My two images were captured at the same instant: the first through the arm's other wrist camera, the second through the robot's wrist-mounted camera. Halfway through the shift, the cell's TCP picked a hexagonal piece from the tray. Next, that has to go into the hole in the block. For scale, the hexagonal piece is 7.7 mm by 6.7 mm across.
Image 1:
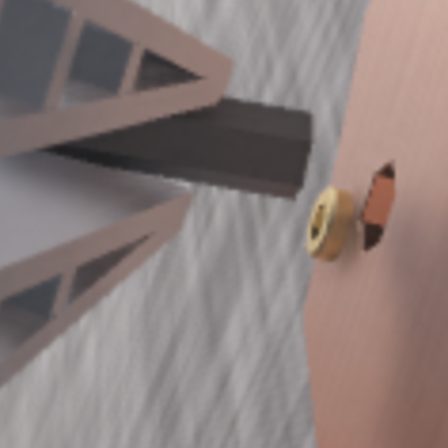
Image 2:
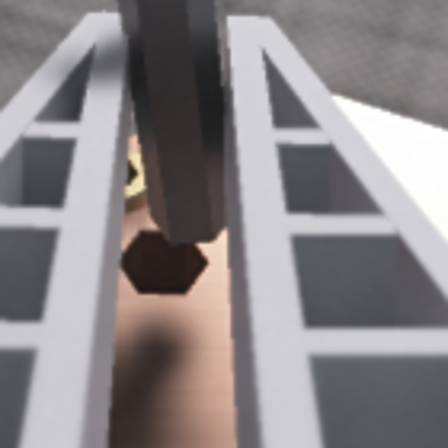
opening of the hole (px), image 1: (377,207)
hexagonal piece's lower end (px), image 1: (303,156)
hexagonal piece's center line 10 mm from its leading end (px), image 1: (188,136)
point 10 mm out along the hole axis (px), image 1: (268,178)
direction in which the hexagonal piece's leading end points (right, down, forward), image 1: [0.98, 0.18, 0.04]
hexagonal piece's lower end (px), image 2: (193,216)
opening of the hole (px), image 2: (162,261)
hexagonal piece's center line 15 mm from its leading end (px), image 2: (177,93)
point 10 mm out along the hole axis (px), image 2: (163,195)
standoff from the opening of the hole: 0.008 m
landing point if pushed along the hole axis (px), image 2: (191,268)
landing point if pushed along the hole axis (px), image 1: (388,179)
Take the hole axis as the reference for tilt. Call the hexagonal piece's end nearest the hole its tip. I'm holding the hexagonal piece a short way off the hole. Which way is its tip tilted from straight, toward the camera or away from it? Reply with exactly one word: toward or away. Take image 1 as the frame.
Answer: toward
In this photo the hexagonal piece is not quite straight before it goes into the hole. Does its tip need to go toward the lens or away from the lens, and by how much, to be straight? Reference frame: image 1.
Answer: Away from the lens, 7°
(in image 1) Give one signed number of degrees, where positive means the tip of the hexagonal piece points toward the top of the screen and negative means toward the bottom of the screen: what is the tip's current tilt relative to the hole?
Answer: 5
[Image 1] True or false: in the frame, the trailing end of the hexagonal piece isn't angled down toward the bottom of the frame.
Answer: False
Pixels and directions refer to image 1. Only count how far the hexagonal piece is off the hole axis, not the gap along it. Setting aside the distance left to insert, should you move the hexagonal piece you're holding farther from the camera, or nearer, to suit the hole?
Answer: Farther
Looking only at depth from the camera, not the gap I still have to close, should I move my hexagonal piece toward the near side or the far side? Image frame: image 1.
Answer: Toward the far side.
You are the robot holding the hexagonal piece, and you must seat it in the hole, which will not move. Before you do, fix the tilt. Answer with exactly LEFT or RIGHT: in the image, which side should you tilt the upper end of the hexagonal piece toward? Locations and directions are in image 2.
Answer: RIGHT
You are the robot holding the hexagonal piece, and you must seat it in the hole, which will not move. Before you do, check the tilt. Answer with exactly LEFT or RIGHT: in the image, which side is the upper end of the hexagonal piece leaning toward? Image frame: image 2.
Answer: LEFT
